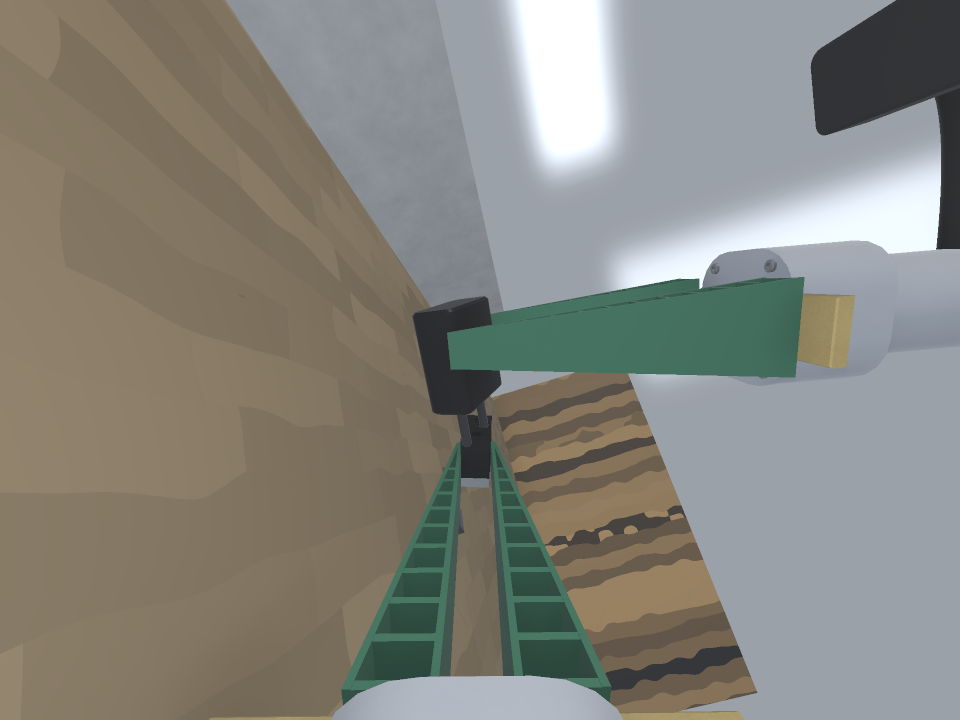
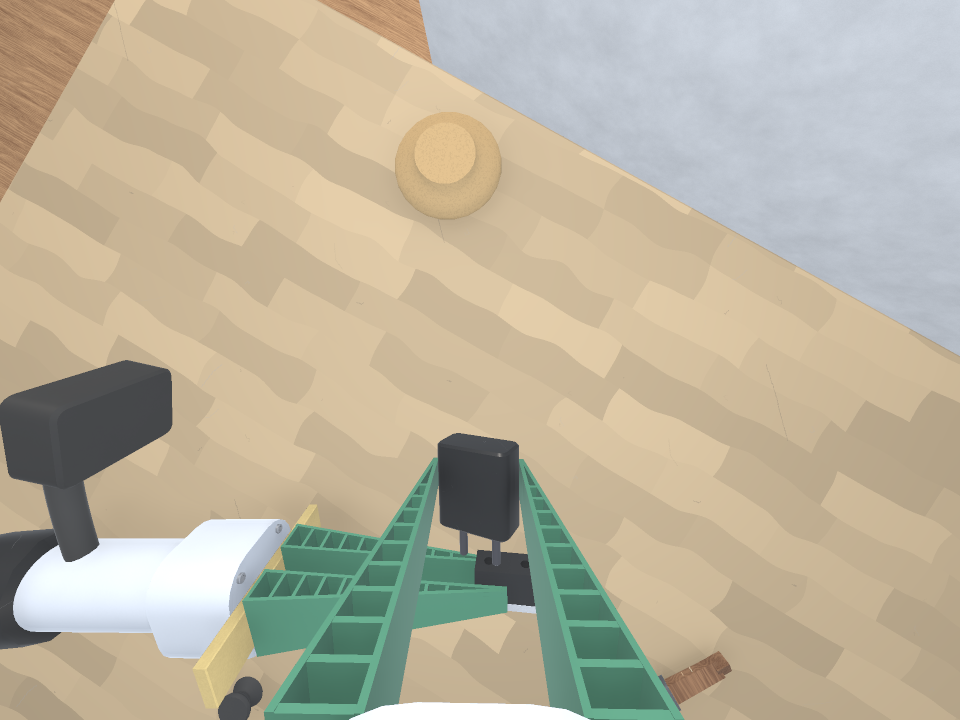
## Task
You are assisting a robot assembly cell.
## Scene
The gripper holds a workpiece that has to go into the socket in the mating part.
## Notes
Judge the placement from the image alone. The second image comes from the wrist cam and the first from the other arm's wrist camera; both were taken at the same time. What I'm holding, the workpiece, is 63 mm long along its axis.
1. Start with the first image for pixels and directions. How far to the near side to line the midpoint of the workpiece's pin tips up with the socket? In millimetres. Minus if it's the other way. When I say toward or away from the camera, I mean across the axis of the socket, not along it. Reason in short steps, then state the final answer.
The first image: tip at (476, 435), socket at (477, 426)
The second image: tip at (479, 558), socket at (507, 562)
Let g be the gap along the axis, d the offset away from the first image's camera, and s the offset to the right in the first image
s ≈ -0.6 mm
In the first image it looks -4.1 mm out along the axis: 0.93 g + 0.38 d = -4.1
In the second image it looks -14.3 mm across the axis (right is positive): 1.0 d + 0.06 s = -14.3
Solving: g = 1.4 mm, d = -14.3 mm
Answer: -14.3
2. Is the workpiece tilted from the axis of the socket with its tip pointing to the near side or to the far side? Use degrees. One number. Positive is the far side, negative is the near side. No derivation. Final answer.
2
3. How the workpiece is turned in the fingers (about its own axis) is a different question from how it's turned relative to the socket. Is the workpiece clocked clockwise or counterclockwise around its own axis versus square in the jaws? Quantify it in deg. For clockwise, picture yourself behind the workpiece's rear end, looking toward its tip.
clockwise, 27 degrees
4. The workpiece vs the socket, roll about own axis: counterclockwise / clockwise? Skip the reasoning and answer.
clockwise
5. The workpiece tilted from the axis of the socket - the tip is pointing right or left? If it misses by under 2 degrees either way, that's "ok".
right
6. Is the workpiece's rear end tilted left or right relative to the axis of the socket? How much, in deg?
left, 10 degrees
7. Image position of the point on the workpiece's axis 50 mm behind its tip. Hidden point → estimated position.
(457, 332)
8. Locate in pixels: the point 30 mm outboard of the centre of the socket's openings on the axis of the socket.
(477, 369)
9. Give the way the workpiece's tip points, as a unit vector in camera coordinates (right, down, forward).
[0.16, 0.96, 0.24]
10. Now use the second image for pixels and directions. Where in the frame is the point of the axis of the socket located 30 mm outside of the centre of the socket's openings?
(508, 514)
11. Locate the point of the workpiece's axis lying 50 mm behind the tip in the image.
(478, 467)
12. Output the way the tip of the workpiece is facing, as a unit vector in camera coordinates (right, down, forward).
[0.02, 0.99, 0.13]
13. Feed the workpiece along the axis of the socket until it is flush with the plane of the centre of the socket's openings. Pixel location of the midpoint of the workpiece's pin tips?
(479, 560)
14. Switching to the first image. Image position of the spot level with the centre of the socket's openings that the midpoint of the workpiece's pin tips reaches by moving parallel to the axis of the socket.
(476, 438)
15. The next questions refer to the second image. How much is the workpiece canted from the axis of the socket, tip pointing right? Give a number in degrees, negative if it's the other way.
2
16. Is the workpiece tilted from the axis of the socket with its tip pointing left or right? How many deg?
right, 2 degrees
